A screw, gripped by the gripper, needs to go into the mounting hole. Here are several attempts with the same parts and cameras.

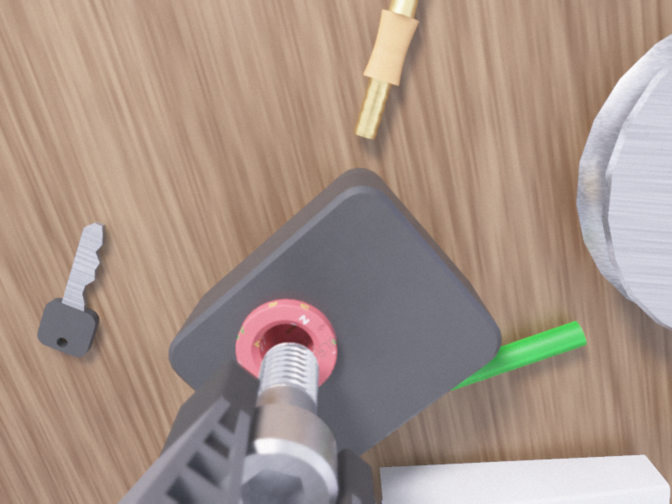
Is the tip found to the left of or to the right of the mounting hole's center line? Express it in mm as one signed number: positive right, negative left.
1.9
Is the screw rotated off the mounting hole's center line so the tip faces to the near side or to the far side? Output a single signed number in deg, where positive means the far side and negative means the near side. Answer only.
-2.8

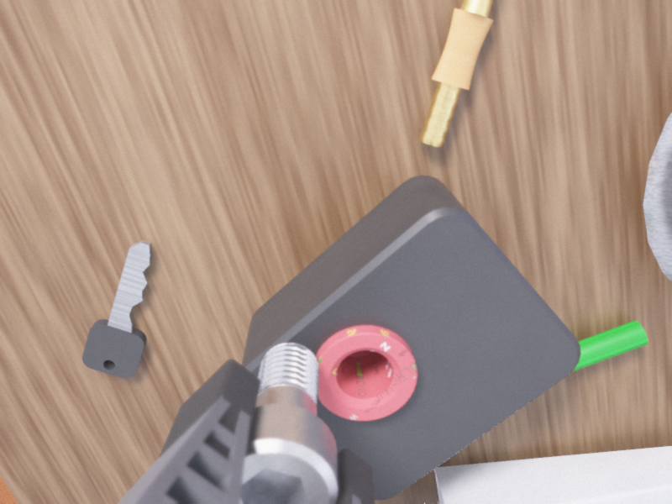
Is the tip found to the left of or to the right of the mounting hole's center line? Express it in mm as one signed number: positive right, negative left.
-20.5
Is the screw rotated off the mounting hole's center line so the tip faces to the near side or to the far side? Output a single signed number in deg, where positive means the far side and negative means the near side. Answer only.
1.8
